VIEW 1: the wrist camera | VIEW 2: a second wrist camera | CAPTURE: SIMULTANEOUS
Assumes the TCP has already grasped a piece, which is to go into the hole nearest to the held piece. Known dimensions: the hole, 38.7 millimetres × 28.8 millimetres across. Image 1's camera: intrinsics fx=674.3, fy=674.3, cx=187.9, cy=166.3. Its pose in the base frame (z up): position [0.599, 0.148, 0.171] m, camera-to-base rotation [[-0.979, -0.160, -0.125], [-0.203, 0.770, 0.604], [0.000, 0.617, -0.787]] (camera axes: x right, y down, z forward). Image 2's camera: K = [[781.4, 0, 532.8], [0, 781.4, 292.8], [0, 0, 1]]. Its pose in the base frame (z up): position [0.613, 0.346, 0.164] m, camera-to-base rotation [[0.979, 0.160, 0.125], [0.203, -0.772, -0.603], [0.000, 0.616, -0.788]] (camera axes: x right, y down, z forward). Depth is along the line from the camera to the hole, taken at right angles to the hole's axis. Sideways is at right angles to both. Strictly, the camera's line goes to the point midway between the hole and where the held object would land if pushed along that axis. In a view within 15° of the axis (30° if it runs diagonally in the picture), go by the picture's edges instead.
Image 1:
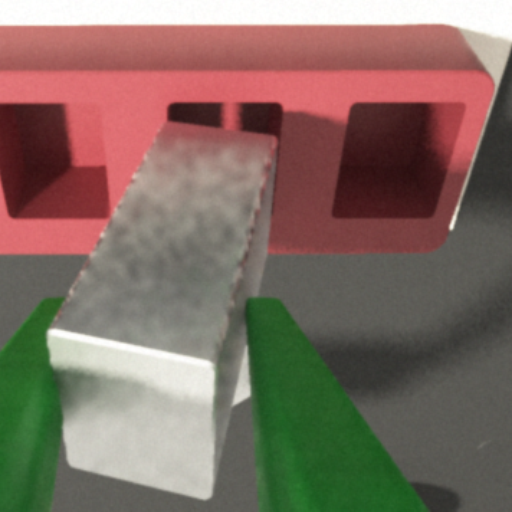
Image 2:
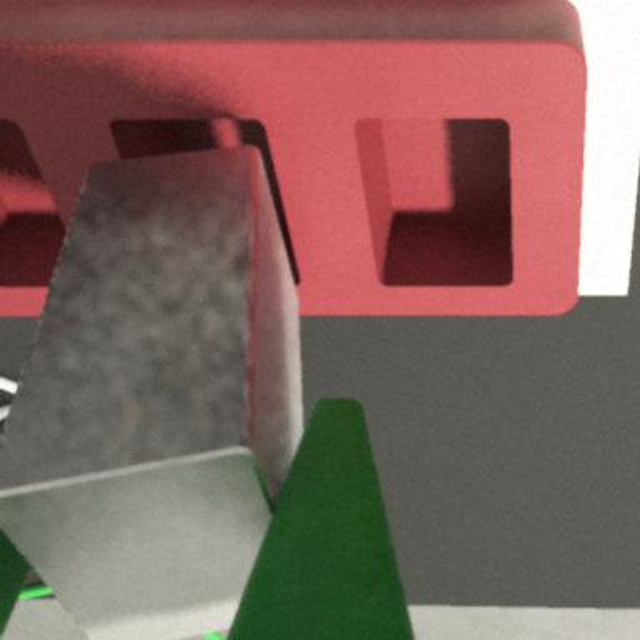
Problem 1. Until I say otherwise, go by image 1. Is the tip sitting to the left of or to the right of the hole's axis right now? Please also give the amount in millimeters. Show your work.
Tip at (216, 192), hole at (223, 164)
Gap along the axis ≈ 11.1 mm
Pushed straight in, it lands at (215, 164)
Its miss has a component of 7.7 px to the left
Scale that way ≈ 3.81 px/mm
Offset = 7.7 / 3.81 = 2.0 mm
So: left, 2.0 mm
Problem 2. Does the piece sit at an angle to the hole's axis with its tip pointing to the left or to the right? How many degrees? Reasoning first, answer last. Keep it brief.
Tip at (216, 192)
50 mm back along its center line: (161, 343)
If it were straight, that would be at (225, 360)
The difference has a component of 62.1 px to the left
At about 5.22 px/mm, that's 62.1 / 5.22 = 11.9 mm
Its rear end leans asin(11.9 / 50) = 14° that way, so its tip points to the right
So: right, 14°
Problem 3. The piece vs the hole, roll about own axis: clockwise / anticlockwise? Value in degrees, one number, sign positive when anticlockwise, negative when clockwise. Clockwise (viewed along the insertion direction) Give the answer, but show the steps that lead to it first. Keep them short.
Across its tip, its midline runs from (164, 184) to (270, 200)
Matched to the hole, that would run from (164, 184) to (270, 200)
So it's rolled about 0°
So: 0
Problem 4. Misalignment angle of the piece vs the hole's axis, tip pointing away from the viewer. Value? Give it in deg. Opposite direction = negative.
5
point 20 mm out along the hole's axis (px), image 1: (226, 215)
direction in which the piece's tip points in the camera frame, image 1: [0.24, -0.55, 0.80]
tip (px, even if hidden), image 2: (203, 240)
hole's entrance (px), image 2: (211, 209)
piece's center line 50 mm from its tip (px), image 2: (180, 451)
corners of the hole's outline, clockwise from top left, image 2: (106, 119), (263, 118), (302, 286), (167, 286)
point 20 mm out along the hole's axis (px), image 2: (175, 269)
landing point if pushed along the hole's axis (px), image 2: (221, 209)
